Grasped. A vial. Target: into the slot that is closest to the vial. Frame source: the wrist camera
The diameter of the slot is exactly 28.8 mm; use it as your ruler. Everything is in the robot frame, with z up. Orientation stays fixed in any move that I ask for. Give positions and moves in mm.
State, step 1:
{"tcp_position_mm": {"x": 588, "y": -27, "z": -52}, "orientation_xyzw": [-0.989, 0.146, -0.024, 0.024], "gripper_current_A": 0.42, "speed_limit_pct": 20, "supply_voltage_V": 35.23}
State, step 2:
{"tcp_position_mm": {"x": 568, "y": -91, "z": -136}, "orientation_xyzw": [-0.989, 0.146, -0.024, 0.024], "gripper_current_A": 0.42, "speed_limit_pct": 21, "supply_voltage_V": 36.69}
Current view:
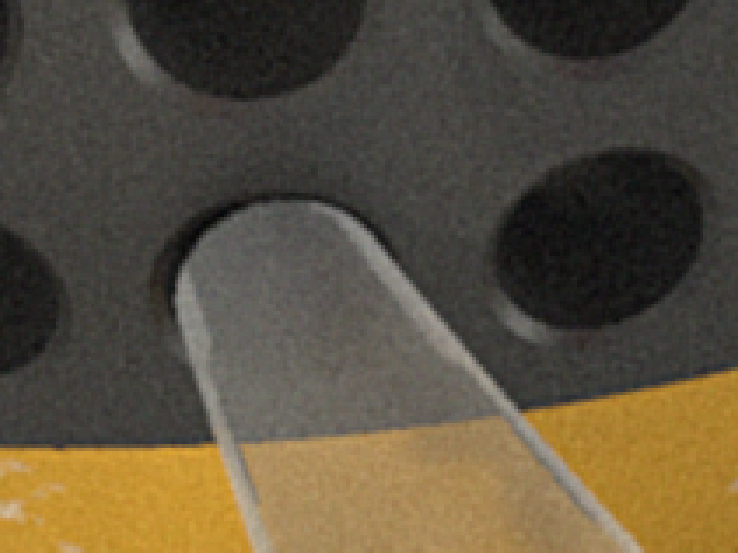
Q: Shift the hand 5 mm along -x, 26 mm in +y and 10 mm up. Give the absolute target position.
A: {"x": 563, "y": -65, "z": -126}
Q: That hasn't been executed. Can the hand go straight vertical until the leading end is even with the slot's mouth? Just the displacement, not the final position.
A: {"x": 0, "y": 0, "z": -6}
